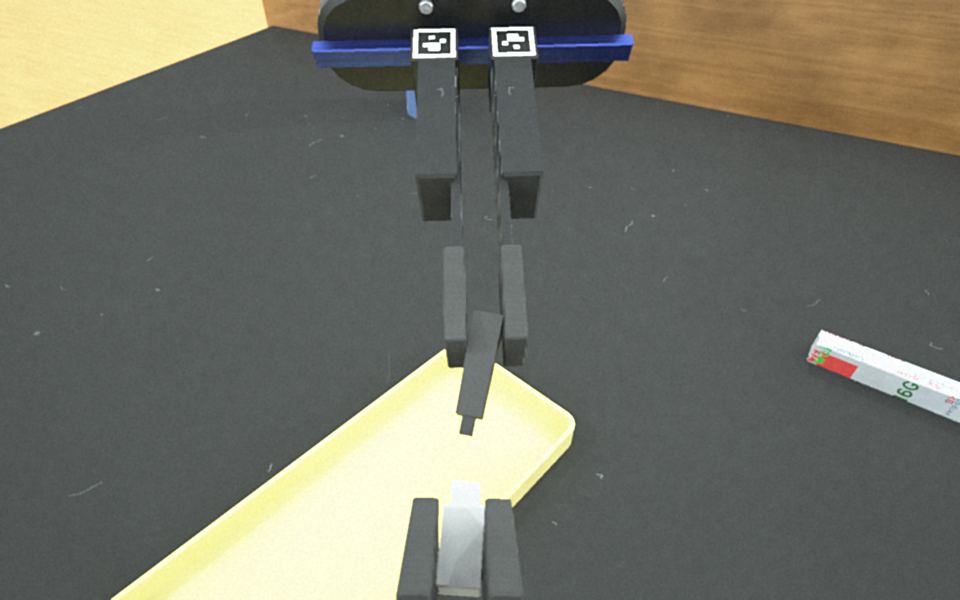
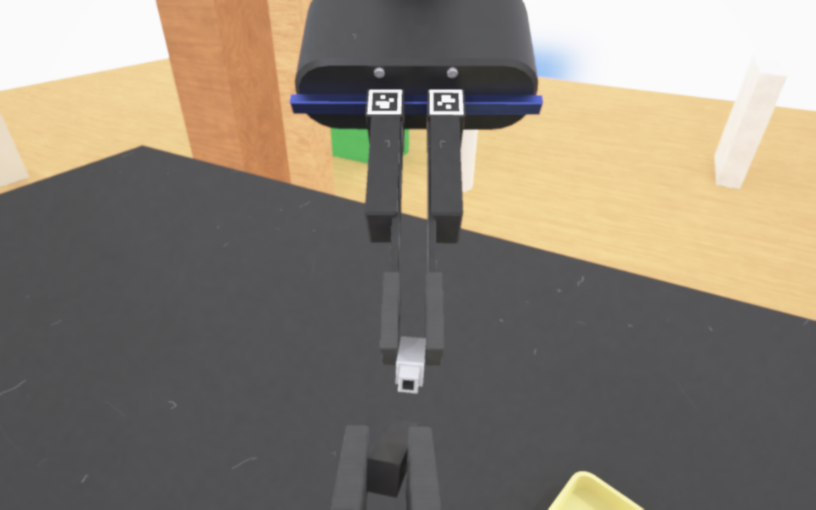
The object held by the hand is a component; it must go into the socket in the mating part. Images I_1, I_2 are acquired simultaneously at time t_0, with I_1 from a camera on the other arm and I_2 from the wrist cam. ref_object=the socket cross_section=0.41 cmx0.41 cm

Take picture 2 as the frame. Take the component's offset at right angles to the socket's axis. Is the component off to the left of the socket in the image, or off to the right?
It's off to the right.
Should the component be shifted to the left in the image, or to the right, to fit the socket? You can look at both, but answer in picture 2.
It should be shifted to the left.
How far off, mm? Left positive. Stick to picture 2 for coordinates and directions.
-2 mm
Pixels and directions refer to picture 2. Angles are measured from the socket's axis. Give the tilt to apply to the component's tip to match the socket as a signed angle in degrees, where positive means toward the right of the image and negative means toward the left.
-9°
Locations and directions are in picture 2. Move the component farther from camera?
No
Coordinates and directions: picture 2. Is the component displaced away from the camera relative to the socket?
Yes
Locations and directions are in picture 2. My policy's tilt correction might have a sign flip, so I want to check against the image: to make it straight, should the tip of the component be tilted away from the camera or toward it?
The tip should be tilted toward the camera.
